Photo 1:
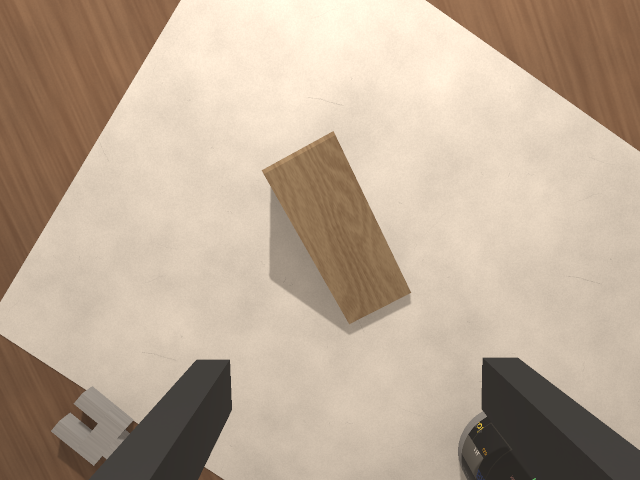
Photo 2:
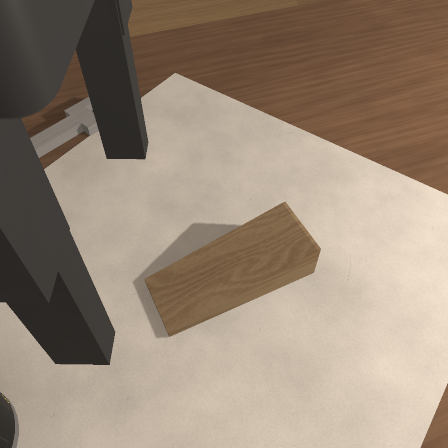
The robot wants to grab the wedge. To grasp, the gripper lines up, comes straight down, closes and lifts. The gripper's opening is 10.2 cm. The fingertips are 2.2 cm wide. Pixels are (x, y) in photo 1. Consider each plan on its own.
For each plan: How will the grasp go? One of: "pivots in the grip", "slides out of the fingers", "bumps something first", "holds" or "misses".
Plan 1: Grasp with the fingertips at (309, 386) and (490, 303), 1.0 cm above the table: misses
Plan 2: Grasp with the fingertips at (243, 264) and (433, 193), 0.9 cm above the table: holds
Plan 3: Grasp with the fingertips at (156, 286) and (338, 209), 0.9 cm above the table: bumps something first
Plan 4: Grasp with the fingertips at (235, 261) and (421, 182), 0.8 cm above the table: holds
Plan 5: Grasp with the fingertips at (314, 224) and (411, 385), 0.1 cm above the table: bumps something first
